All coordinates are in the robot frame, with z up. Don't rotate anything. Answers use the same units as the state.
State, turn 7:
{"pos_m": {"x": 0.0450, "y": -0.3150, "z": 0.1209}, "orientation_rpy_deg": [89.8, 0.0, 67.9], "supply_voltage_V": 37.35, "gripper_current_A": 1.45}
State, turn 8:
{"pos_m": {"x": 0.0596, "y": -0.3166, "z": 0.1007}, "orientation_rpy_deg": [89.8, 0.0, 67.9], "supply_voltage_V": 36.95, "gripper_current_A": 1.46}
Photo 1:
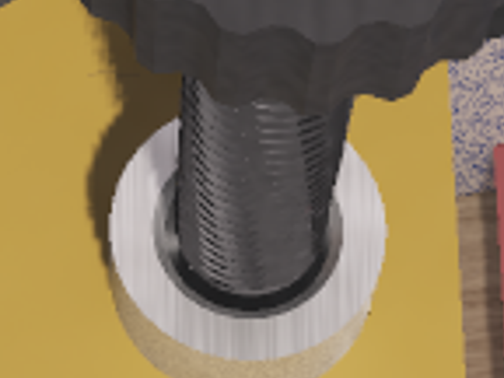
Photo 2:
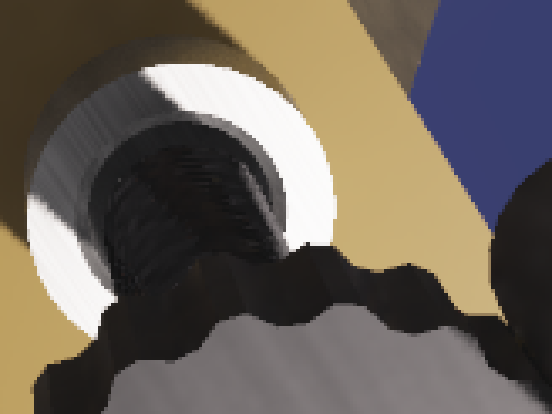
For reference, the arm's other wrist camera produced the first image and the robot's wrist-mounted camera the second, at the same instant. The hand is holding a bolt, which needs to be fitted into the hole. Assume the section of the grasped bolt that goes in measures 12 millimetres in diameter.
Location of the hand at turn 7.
{"x": 0.0450, "y": -0.3150, "z": 0.1209}
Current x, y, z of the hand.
{"x": 0.0596, "y": -0.3166, "z": 0.1007}
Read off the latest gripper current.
1.46 A
